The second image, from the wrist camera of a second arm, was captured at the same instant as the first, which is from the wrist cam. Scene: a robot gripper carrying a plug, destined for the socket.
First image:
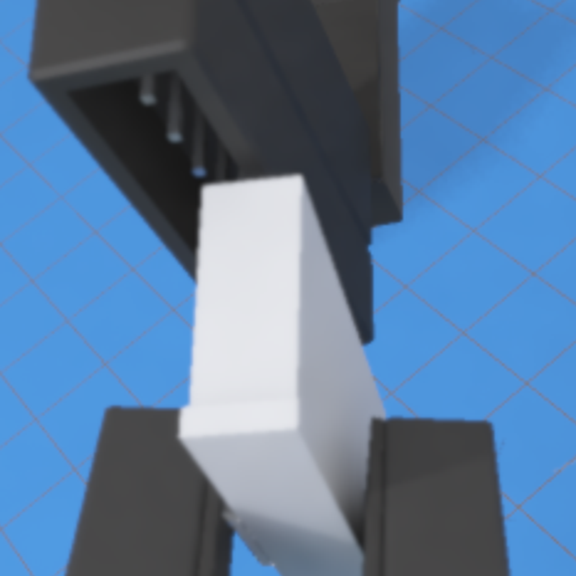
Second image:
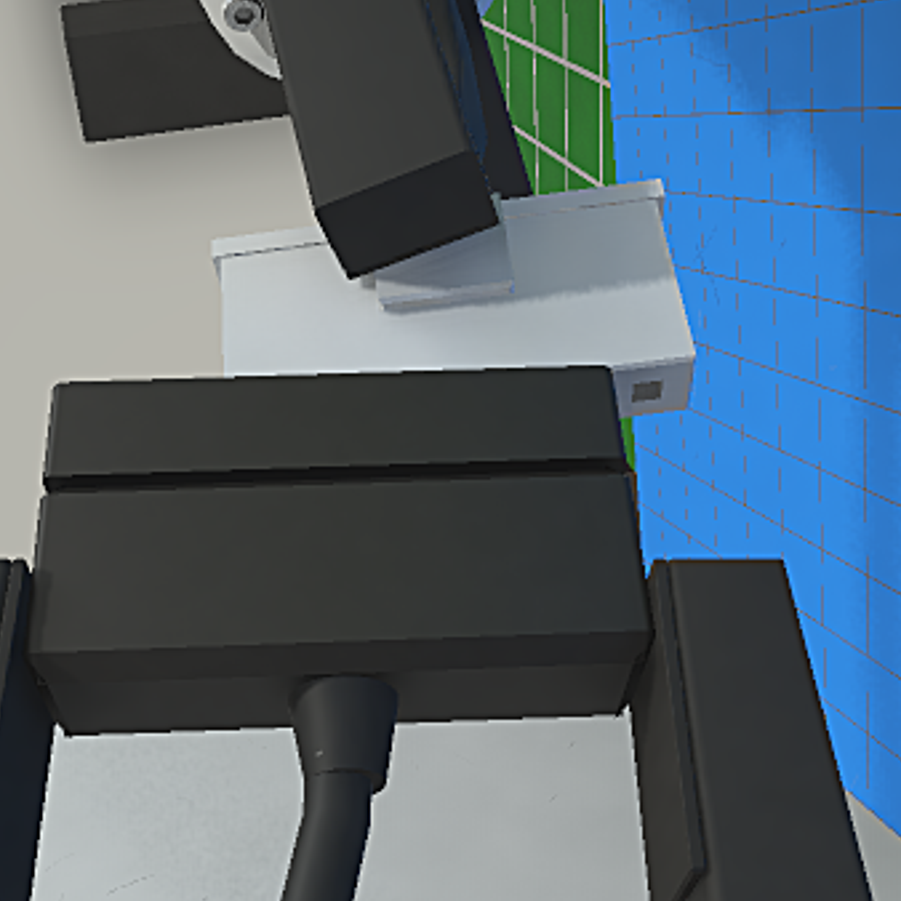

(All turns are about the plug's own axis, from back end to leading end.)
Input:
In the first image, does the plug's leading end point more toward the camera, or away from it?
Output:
away
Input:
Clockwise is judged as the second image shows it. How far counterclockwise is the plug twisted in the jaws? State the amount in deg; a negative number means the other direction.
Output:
-12
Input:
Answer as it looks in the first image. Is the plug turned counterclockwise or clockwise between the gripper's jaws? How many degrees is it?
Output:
counterclockwise, 12°
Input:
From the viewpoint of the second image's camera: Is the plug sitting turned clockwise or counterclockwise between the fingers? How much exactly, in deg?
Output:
clockwise, 12°
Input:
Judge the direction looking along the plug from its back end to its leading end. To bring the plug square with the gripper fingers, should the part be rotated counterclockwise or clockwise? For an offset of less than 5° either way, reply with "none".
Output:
clockwise
